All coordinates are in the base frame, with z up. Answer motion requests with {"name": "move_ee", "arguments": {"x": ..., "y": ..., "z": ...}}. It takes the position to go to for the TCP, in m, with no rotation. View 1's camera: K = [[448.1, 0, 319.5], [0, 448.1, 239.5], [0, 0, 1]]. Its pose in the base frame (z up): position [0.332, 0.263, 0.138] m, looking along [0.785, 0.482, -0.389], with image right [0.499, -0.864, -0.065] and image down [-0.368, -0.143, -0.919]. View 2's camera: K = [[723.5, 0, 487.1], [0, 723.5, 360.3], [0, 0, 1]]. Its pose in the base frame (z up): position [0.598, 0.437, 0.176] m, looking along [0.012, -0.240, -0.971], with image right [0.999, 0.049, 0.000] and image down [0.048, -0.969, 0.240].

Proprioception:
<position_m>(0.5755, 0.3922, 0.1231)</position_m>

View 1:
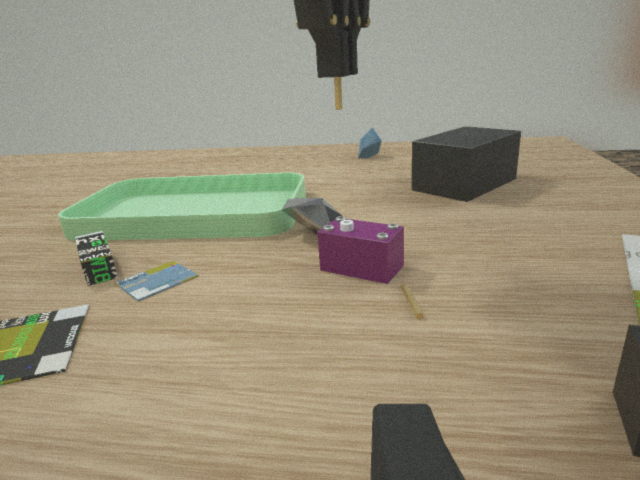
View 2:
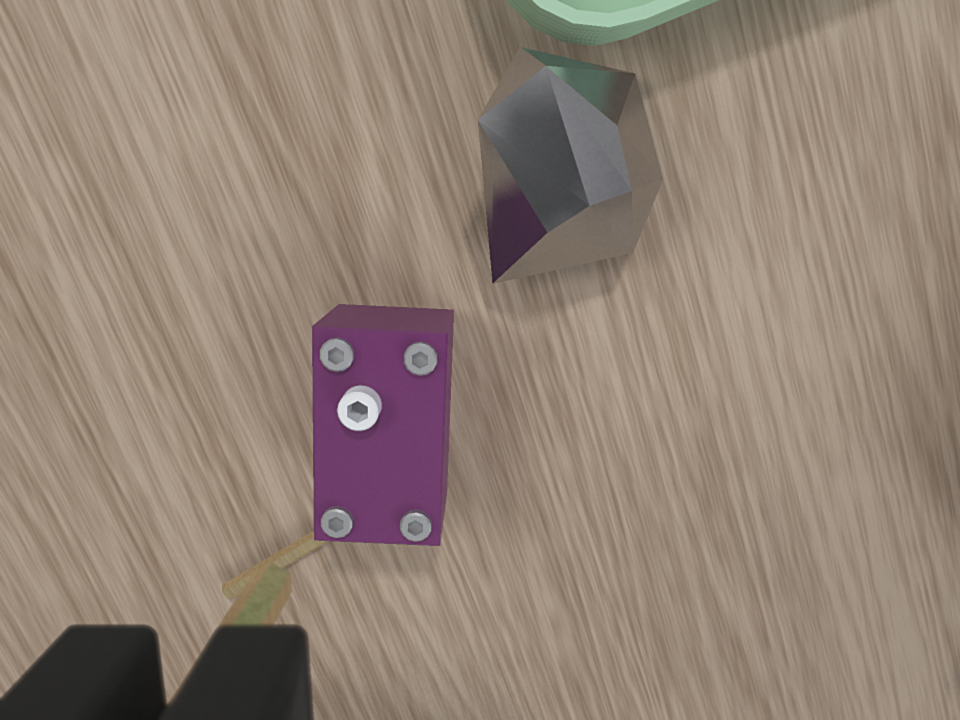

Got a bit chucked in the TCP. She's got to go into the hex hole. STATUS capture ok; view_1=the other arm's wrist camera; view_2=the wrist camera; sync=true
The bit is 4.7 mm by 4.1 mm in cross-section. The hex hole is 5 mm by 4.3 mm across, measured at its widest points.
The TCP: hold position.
{"name": "move_ee", "arguments": {"x": 0.5755, "y": 0.3922, "z": 0.1231}}
